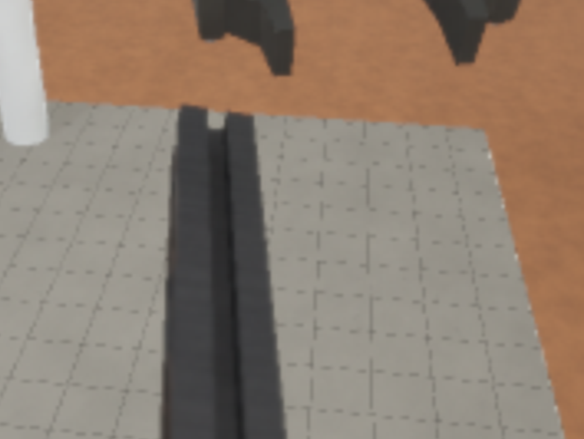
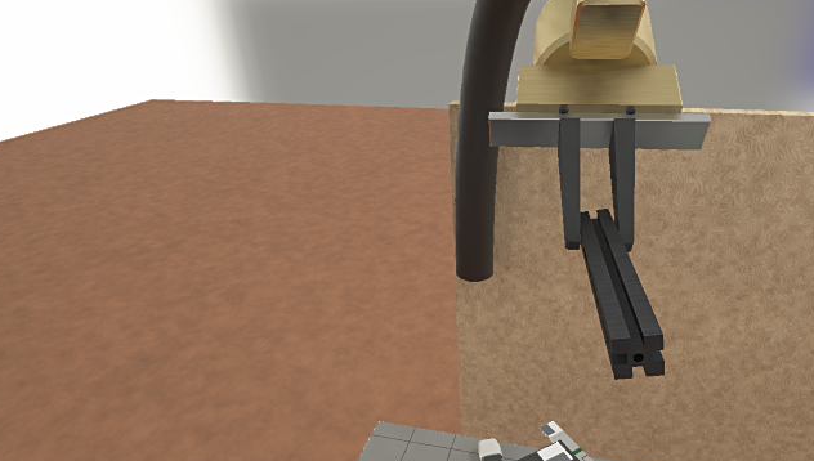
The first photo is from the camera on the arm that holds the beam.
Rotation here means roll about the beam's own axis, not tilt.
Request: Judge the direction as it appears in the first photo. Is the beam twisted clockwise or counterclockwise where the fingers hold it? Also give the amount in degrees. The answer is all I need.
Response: Clockwise, 10°
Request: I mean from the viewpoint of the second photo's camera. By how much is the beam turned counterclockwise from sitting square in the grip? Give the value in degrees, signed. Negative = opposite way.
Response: 10
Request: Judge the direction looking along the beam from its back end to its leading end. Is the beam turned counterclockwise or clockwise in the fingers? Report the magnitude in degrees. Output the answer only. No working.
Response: Clockwise, 10°
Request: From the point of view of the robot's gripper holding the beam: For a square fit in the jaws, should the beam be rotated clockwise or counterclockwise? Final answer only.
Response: Counterclockwise
